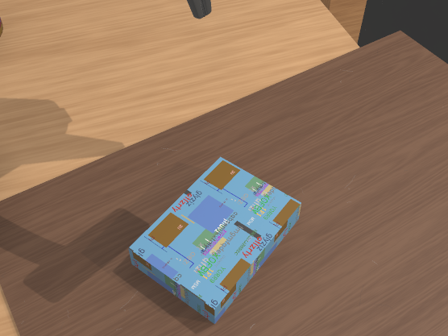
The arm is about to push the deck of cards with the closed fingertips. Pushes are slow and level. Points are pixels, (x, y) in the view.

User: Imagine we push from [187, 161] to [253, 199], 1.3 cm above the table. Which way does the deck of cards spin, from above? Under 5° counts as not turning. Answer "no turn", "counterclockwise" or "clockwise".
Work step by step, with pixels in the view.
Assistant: In the view, it goes mostly right.
The center of mass is at [217, 233].
The push's line passes above the center of mass.
Pushing right, above the center of mass, turns it clockwise.
Answer: clockwise
